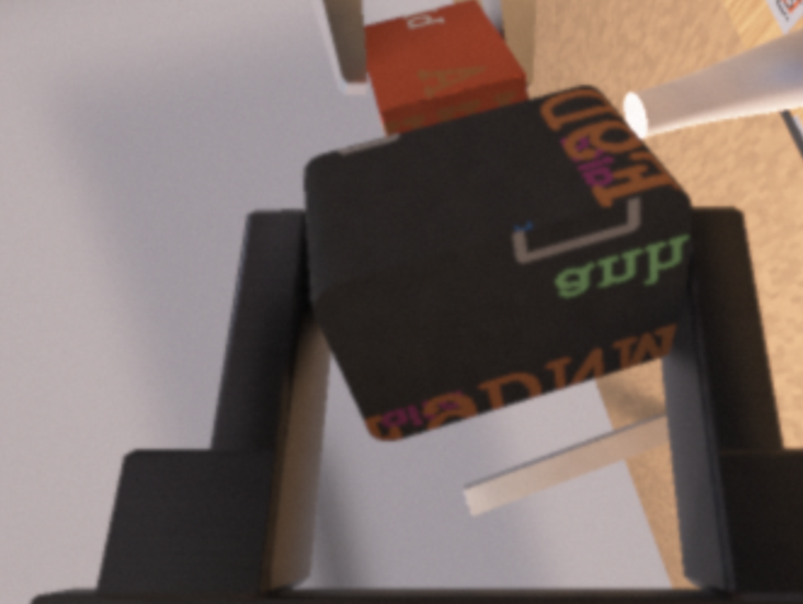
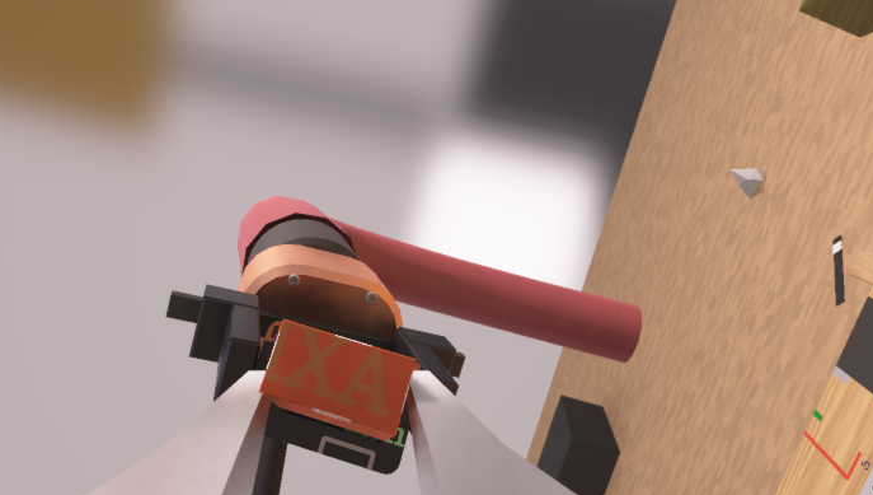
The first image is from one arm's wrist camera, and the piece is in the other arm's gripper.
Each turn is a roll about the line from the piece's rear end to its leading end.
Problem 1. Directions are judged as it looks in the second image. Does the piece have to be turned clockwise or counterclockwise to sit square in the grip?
counterclockwise
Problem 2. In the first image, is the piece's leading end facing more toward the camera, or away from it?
toward
